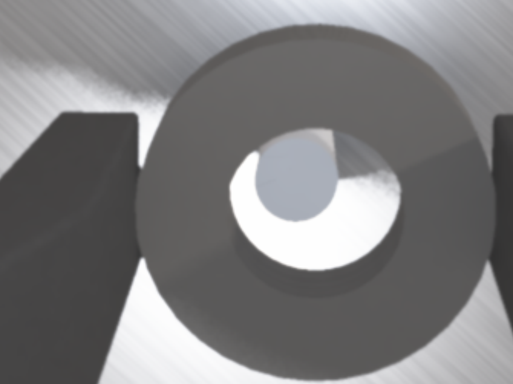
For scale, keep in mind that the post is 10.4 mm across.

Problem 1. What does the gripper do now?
Tilt the grasped spacer's rear end 10° toward the top of the picture, pivoting on its leading end. Then push it straight on.
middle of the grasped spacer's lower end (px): (315,189)
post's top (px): (295,180)
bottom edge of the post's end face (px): (295,223)
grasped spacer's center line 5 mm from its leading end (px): (315,204)
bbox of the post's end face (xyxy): [253, 138, 338, 222]
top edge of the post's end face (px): (295,138)
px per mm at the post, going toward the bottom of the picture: 8.2
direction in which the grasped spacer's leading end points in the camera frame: [0.00, -0.16, 0.99]
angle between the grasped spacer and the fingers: 0°
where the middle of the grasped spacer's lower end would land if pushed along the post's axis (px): (315,180)
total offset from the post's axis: 2.4 mm
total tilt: 10°
